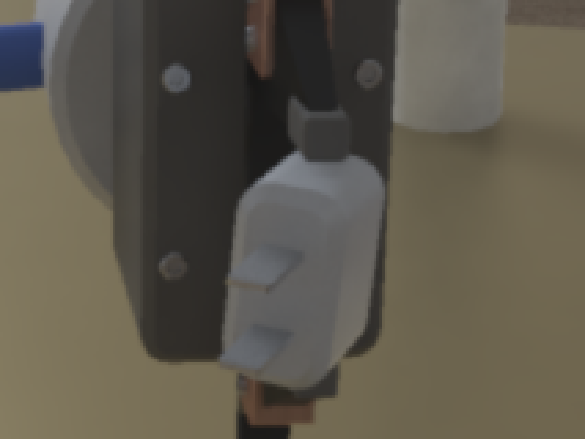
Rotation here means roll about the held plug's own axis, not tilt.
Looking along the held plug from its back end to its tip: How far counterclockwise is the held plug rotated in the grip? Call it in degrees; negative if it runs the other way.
5
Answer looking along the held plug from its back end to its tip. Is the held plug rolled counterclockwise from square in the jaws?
yes
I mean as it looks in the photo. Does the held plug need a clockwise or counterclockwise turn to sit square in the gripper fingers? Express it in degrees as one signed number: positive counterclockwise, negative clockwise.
5
